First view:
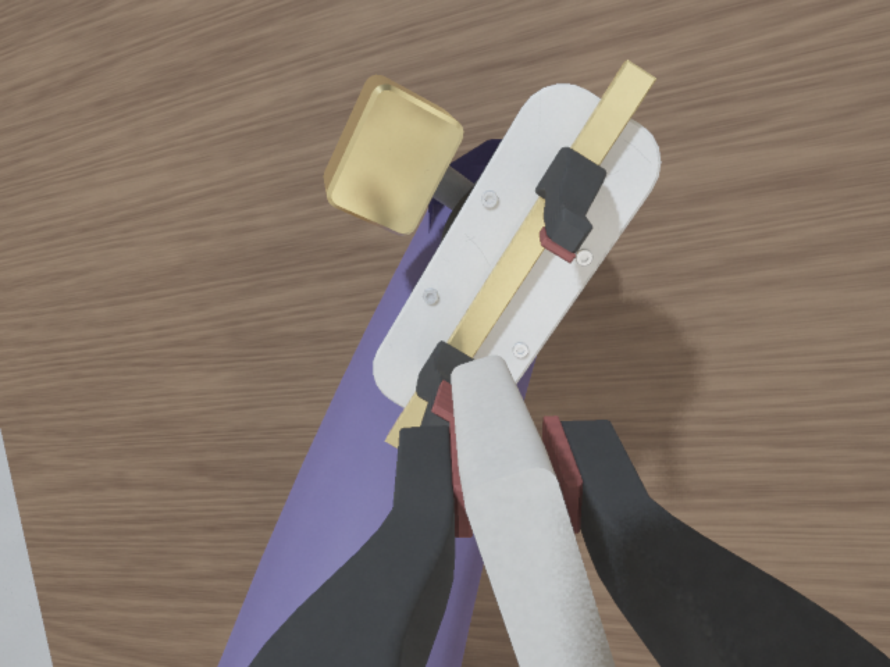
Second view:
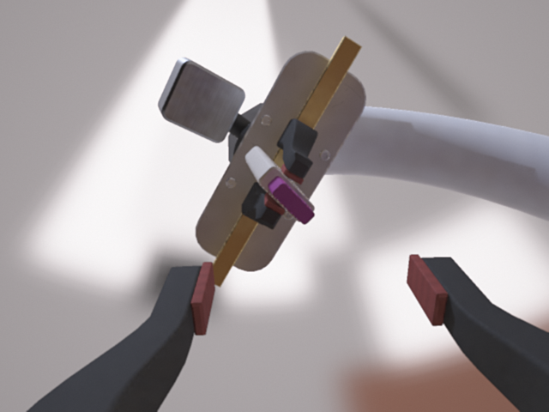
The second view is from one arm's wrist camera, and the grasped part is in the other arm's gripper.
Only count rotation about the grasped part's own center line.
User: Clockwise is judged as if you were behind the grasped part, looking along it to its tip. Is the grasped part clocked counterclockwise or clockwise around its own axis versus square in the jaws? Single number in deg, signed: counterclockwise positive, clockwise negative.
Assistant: 16
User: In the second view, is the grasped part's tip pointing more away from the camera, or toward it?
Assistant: toward
